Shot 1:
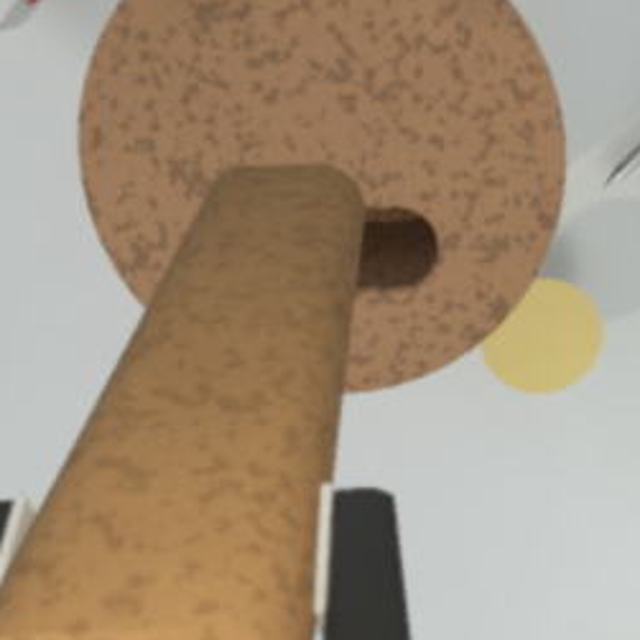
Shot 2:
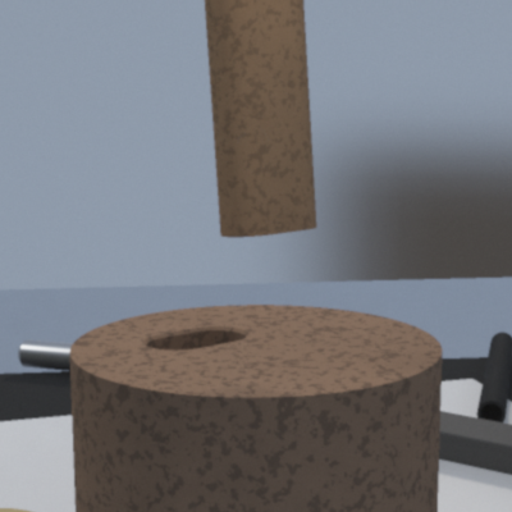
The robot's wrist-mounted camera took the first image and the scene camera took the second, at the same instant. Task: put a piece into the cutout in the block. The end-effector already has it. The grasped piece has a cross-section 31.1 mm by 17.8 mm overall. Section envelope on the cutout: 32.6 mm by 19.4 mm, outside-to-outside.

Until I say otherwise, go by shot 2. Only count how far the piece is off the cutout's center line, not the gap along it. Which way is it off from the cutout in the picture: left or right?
Right

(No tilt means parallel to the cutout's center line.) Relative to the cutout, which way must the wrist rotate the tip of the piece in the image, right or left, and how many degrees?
Left, 3 degrees

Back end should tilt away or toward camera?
toward

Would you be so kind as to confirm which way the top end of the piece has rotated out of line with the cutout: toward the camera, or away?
Away

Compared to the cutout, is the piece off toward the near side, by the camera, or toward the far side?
Toward the near side, 6.1 mm.
